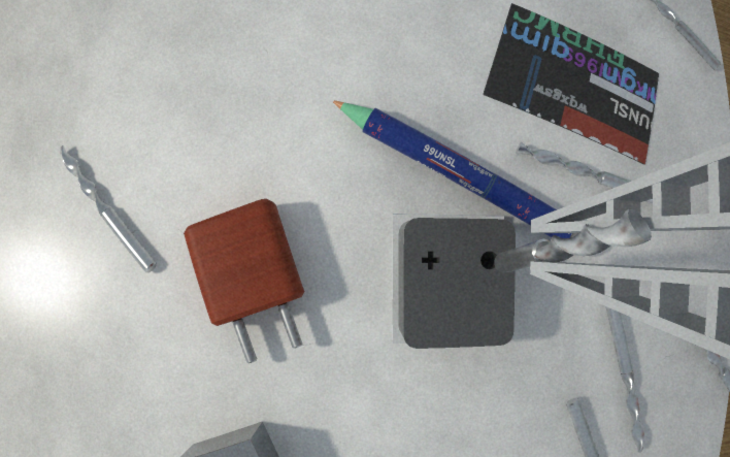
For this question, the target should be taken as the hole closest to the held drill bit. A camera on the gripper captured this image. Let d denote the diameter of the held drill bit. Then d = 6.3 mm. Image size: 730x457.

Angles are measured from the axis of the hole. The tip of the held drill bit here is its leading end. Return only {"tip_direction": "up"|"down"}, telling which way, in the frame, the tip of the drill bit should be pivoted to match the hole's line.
{"tip_direction": "up"}
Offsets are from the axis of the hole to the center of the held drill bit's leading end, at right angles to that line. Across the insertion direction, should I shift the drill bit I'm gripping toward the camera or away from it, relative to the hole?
I should shift it away from the camera.
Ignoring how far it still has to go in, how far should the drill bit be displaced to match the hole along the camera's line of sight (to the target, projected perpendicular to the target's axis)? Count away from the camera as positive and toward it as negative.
+2.7 mm
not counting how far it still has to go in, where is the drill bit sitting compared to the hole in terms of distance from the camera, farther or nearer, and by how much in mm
nearer, 2.7 mm
